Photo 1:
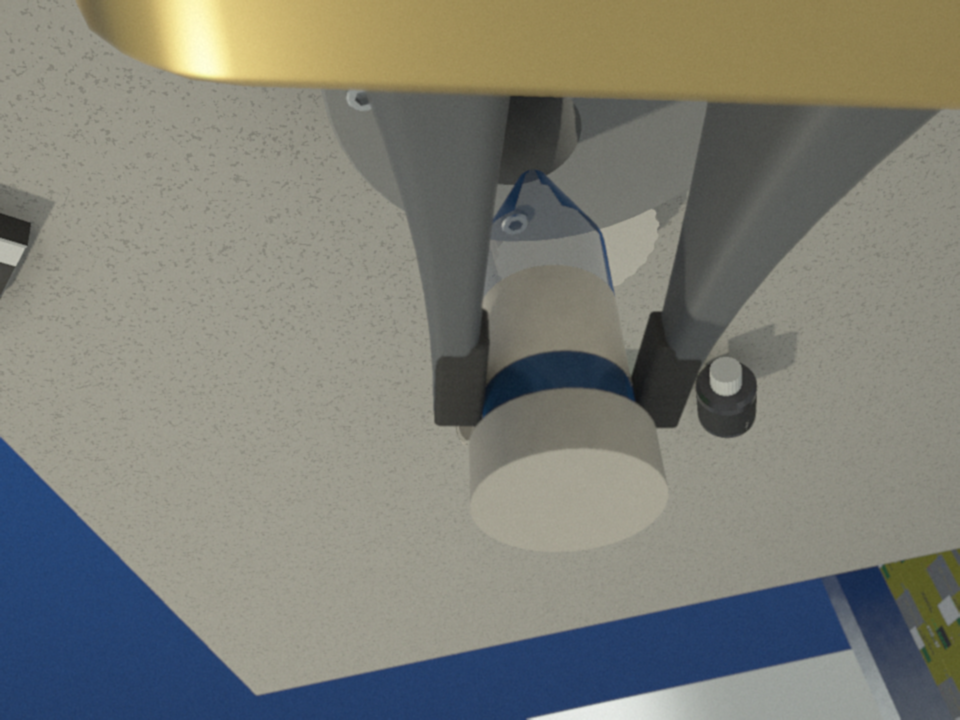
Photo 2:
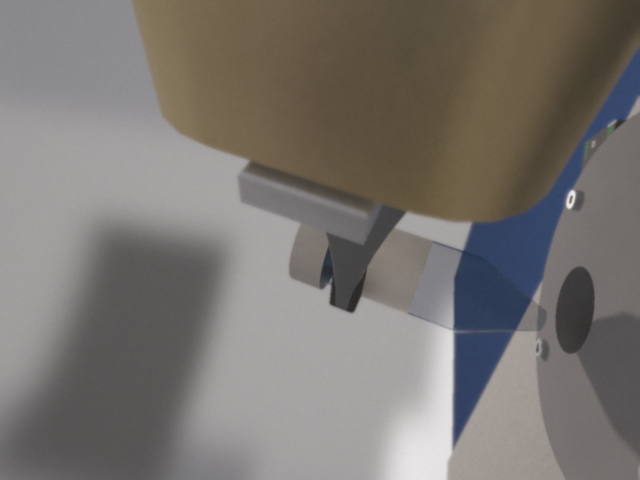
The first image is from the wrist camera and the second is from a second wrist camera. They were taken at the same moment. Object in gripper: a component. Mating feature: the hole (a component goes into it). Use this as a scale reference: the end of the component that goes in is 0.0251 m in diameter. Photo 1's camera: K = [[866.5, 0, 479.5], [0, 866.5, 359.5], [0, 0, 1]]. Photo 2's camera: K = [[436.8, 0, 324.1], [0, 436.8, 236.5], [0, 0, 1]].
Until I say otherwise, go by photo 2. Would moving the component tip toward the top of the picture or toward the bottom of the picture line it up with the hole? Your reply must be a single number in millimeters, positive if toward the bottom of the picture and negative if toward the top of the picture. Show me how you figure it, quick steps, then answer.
Tip at [542, 320], hole at [573, 309]
Gap along the axis ≈ 6.6 mm
Pushed straight in, it lands at [565, 325]
Its miss has a component of 16.7 px toward the bottom of the picture
Scale that way ≈ 3.37 px/mm
Offset = 16.7 / 3.37 = 5.0 mm
So: -5.0
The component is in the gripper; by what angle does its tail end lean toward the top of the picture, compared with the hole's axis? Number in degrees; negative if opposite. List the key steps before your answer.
Tip at [542, 320]
50 mm back along its center line: [386, 265]
If it were straight, that would be at [379, 290]
The difference has a component of 26.1 px toward the top of the picture
At about 3.08 px/mm, that's 26.1 / 3.08 = 8.5 mm
Its tail end leans asin(8.5 / 50) = 10° that way, so its tip points toward the bottom of the picture
So: 10
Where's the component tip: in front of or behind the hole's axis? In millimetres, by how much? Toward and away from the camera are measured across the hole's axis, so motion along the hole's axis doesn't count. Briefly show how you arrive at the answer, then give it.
Photo 2: tip at [542, 320], hole at [573, 309]
Photo 1: tip at [532, 181], hole at [521, 138]
Let g be the gap along the axis, d the offset away from photo 2's camera, and s the offset downward in photo 2
s ≈ 5.0 mm
In photo 2 it looks 7.6 mm out along the axis: 0.93 g + 0.37 d - 0.01 s = 7.6
In photo 1 it looks -0.7 mm across the axis (right is positive): -0.83 d + 0.55 s = -0.7
Solving: g = 6.6 mm, d = 4.2 mm
So: behind, 4.2 mm
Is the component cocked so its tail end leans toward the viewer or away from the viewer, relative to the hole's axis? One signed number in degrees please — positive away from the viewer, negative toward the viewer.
2
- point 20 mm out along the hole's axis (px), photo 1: [543, 204]
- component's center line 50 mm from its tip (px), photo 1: [552, 363]
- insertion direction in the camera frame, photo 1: [-0.19, -0.80, 0.58]
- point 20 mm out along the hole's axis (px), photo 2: [502, 296]
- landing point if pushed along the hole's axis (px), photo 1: [525, 160]
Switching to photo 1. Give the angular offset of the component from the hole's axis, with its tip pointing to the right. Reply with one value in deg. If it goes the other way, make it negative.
7
